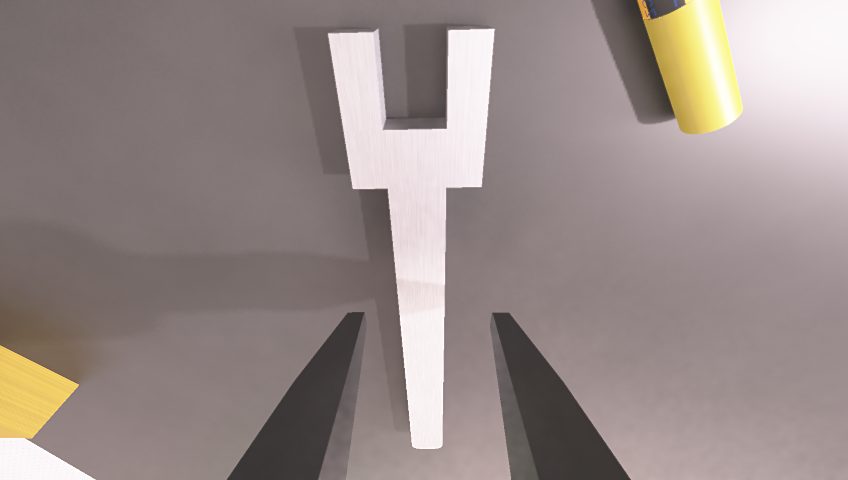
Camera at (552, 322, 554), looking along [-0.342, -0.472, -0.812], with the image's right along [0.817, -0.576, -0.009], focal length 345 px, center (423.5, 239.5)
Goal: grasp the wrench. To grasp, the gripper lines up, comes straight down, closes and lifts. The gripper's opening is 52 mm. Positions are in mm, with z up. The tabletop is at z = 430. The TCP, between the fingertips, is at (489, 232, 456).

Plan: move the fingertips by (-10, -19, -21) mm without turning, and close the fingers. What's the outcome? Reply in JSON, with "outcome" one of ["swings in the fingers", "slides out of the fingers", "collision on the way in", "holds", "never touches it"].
{"outcome": "holds"}

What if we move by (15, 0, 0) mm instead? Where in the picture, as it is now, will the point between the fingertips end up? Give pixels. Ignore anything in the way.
(459, 303)

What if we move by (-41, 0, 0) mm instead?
(354, 352)

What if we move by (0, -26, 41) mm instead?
(469, 446)

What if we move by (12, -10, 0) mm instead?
(466, 320)

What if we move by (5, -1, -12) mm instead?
(438, 293)

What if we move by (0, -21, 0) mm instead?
(455, 345)
